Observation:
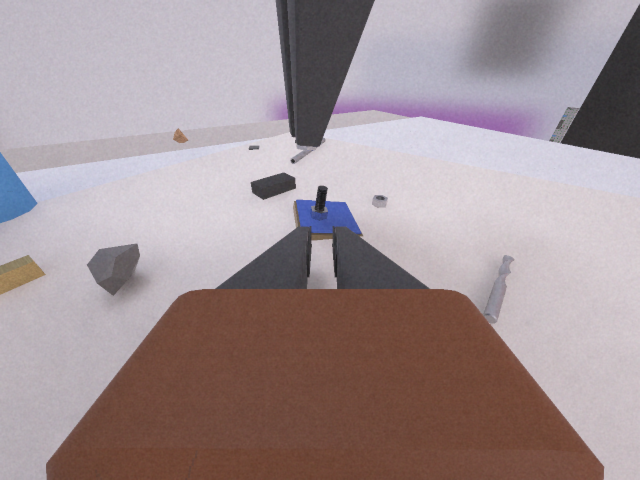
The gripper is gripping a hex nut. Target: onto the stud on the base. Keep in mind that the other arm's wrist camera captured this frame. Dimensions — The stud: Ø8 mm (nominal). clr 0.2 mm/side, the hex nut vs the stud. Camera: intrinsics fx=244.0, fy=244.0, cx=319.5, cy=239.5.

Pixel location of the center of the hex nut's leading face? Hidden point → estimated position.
(305, 148)
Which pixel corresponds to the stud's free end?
(322, 187)
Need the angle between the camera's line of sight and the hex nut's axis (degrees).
76.7 degrees
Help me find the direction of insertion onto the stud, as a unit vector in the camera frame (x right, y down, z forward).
[-0.14, 0.81, 0.57]
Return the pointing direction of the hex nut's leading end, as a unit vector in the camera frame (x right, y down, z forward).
[-0.10, 0.83, 0.55]
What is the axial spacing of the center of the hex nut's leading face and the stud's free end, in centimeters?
2.79 cm
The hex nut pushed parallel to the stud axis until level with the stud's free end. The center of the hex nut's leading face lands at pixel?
(301, 186)
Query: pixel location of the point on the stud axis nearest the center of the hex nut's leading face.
(328, 150)
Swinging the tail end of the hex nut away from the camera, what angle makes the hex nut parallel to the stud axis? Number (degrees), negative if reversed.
-1.4
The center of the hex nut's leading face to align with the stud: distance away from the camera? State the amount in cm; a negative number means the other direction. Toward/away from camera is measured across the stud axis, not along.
0.43
